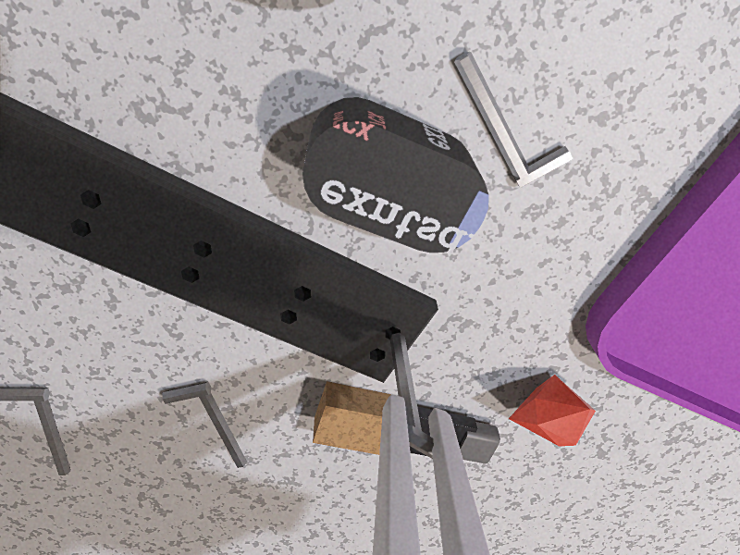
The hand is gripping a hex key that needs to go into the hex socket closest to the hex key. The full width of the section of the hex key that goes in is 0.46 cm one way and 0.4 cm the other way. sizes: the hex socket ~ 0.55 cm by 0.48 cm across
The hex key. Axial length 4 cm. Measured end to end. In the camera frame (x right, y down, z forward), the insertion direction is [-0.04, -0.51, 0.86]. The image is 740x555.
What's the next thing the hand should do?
Tilt the hex key's back end 4° toward the camera, pivoting on its tip. Roll it 14° counterclockwise, as seen from its back end. Shift the hex key 1.2 mm left and 1.4 mm away from the camera. Then guide it straight in.
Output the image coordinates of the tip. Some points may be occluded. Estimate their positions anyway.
(397, 337)
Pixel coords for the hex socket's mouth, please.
(392, 333)
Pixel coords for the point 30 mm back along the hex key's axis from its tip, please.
(409, 414)
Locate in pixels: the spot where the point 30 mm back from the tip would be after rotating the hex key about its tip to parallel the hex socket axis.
(405, 408)
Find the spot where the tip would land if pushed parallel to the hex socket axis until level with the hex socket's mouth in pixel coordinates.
(396, 329)
